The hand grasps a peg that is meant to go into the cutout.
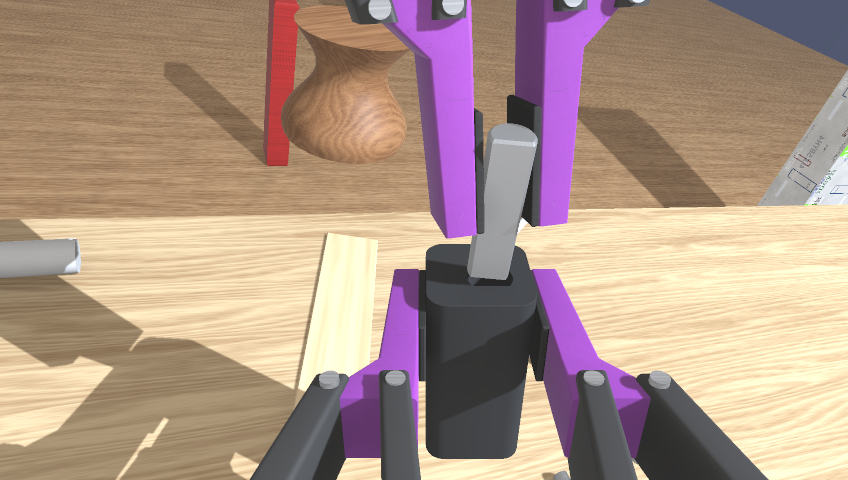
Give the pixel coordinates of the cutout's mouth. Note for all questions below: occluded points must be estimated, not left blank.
[489, 277]

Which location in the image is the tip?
[487, 271]

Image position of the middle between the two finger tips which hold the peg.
[496, 217]

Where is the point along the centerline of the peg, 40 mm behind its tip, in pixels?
[509, 151]

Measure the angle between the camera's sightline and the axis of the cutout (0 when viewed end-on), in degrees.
54 degrees

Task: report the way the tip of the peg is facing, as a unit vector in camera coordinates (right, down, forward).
[-0.06, 0.75, 0.66]

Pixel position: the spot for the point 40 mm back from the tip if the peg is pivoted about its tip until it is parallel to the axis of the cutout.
[497, 138]

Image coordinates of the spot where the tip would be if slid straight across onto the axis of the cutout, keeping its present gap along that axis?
[490, 267]

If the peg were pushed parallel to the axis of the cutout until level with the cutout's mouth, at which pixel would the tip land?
[486, 282]

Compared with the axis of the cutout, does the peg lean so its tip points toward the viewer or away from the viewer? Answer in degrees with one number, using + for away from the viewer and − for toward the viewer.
9

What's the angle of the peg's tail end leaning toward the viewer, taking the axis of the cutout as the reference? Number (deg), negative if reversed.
9

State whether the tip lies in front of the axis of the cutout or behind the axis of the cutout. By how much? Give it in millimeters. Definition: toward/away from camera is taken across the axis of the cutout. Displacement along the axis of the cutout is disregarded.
in front, 3 mm

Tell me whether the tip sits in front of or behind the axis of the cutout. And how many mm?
in front, 3 mm

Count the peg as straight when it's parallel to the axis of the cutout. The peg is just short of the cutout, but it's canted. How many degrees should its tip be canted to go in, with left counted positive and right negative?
-5°

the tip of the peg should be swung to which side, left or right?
right

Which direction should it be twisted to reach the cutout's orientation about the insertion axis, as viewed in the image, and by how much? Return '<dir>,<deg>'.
counterclockwise,4

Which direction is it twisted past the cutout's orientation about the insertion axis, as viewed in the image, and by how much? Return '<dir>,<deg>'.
clockwise,4

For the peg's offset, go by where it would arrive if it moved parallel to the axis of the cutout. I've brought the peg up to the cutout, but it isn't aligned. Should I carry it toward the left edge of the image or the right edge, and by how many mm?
The right edge, 1 mm
